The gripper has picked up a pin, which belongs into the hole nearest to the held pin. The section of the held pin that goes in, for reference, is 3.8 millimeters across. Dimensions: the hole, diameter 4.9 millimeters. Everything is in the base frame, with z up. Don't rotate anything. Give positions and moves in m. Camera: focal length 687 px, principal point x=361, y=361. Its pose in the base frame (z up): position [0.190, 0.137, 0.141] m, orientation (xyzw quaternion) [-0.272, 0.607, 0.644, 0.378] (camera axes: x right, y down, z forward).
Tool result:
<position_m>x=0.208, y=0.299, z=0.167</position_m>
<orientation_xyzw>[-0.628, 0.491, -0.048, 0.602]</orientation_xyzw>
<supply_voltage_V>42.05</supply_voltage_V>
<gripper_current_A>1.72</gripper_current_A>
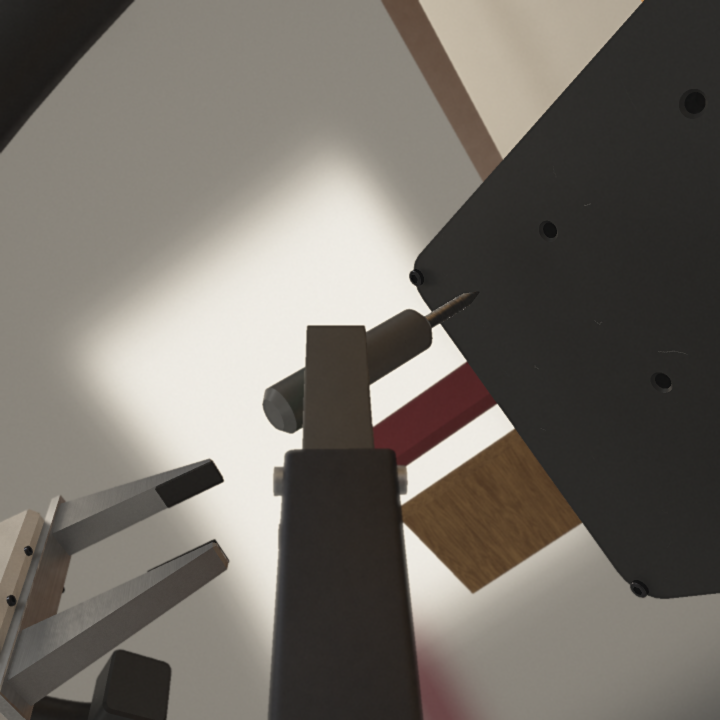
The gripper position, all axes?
x=0.208, y=0.299, z=0.167
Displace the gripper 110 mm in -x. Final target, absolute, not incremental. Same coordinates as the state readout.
x=0.098, y=0.299, z=0.167
